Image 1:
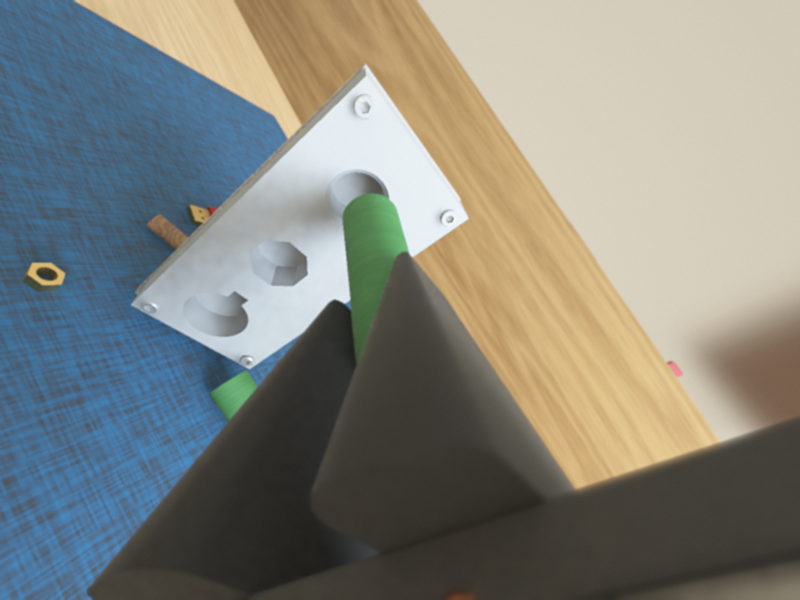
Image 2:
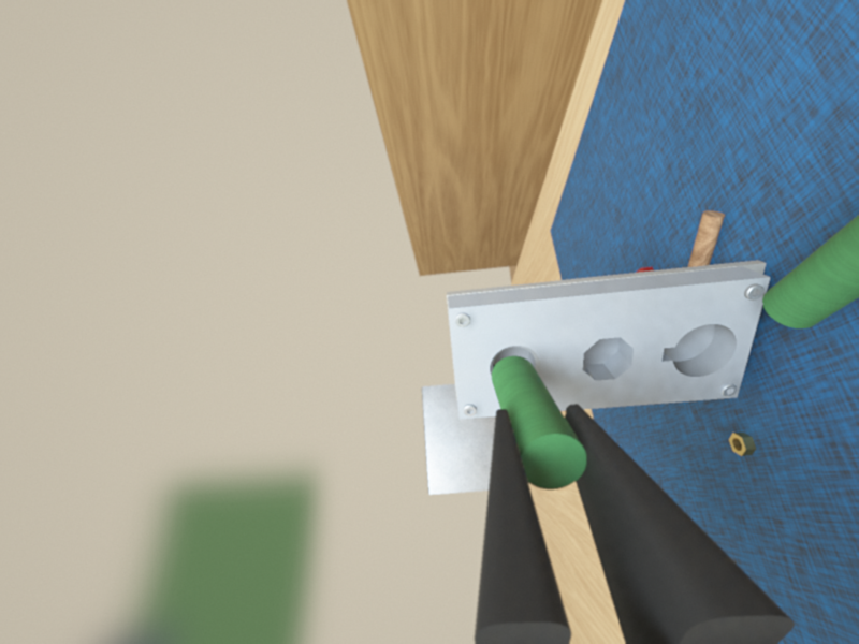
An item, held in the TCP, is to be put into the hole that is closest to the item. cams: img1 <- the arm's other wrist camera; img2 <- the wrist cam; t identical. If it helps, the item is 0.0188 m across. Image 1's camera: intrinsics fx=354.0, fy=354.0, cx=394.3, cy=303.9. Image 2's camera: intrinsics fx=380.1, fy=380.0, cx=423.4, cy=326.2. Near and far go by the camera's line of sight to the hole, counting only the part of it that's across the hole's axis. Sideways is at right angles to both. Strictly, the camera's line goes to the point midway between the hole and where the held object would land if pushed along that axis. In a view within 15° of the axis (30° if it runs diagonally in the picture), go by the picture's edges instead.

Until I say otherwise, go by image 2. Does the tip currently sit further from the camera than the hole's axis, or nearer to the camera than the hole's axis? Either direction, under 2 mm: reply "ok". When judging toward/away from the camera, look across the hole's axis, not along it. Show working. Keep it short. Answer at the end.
Image 2: tip at [513, 376], hole at [514, 367]
Image 1: tip at [370, 219], hole at [357, 201]
Let g be the gap along the axis, d the offset away from image 2's camera, and s the offset to the right in image 2
s ≈ -1.9 mm
In image 2 it looks 3.3 mm out along the axis: 0.55 g + 0.84 d + 0.01 s = 3.3
In image 1 it looks 5.6 mm out along the axis: 0.42 g - 0.5 d + 0.76 s = 5.6
Solving: g = 12.1 mm, d = -4.0 mm
Final answer: nearer
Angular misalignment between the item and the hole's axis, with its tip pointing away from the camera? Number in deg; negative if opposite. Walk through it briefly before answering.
Tip at [513, 376]
50 mm back along its center line: [545, 447]
If it were straight, that would be at [543, 464]
The difference has a component of 15.3 px nearer to the camera
At about 2.49 px/mm, that's 15.3 / 2.49 = 6.1 mm
Its rear end leans asin(6.1 / 50) = 7° that way, so its tip points further from the camera
Final answer: 7
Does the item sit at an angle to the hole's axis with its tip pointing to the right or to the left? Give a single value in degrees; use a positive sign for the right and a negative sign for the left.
-3
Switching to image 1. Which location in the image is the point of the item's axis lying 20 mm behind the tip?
[378, 257]
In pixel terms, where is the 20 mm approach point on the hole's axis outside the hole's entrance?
[357, 229]
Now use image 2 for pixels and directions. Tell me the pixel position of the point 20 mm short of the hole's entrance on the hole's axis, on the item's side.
[524, 392]
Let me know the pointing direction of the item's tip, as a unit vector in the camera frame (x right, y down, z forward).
[0.03, -0.30, 0.95]
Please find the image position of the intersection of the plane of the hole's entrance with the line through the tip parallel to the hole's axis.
[508, 362]
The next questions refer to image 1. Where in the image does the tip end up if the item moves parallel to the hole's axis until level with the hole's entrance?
[369, 203]
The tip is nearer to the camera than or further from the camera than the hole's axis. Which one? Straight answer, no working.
further
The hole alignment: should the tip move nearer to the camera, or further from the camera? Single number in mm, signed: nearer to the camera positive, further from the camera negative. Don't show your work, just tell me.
0.8
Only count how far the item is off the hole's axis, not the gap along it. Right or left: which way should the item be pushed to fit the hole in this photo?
It should be pushed to the left.
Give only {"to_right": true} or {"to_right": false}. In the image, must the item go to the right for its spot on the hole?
{"to_right": false}
